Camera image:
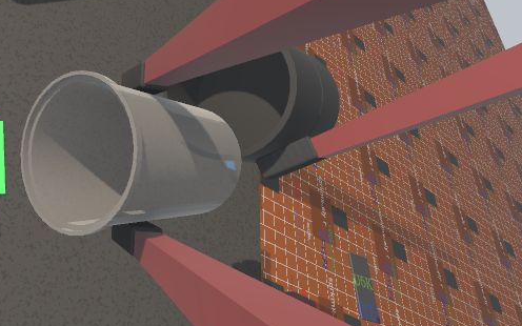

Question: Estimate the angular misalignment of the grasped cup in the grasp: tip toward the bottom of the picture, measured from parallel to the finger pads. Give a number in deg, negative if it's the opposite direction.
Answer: 0
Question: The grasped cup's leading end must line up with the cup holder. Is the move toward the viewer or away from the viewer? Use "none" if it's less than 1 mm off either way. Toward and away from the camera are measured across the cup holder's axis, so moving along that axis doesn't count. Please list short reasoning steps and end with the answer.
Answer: Tip at [189, 160], cup holder at [221, 90]
Gap along the axis ≈ 11.6 mm
Pushed straight in, it lands at [205, 161]
Its miss has a component of 1.1 px away from the viewer
Scale that way ≈ 2.48 px/mm
Offset = 1.1 / 2.48 = 0.4 mm
Final answer: none
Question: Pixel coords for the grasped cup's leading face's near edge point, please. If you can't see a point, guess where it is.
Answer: [240, 173]
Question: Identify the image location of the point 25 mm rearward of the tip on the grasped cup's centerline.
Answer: [148, 157]
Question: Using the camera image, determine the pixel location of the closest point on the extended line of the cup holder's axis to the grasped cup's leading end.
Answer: [205, 85]
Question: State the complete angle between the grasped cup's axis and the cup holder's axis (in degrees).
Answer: 1
